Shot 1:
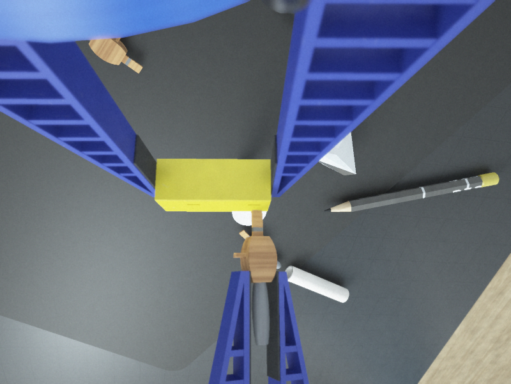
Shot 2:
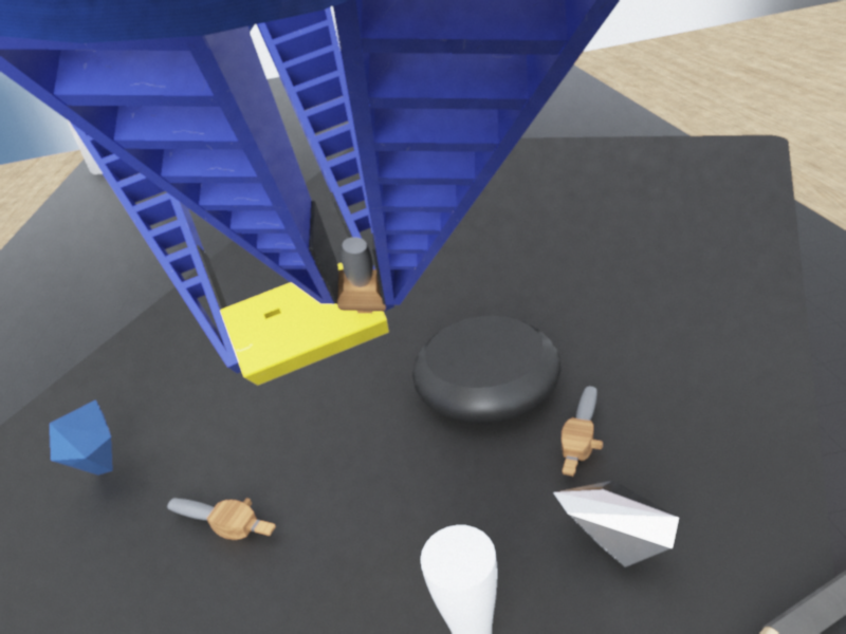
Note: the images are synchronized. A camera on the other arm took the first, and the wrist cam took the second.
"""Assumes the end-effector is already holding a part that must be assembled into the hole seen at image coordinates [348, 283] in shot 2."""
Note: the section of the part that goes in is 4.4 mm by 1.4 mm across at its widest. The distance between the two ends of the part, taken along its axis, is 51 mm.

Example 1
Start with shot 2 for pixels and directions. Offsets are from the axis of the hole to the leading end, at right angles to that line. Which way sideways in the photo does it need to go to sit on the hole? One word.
left
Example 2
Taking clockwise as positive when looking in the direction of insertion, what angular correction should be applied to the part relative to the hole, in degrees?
-23°
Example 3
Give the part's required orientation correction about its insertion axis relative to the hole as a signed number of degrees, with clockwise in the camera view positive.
-23°
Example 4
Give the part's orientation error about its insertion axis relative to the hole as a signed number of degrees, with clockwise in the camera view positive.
23°
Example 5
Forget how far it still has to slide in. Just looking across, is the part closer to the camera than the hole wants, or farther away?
closer
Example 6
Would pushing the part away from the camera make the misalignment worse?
No
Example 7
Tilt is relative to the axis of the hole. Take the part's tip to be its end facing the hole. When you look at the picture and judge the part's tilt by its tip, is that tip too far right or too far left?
The tip is too far left.
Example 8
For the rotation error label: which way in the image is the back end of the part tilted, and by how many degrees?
Right, 2°
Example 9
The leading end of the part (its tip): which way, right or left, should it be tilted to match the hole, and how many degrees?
Right, 2°
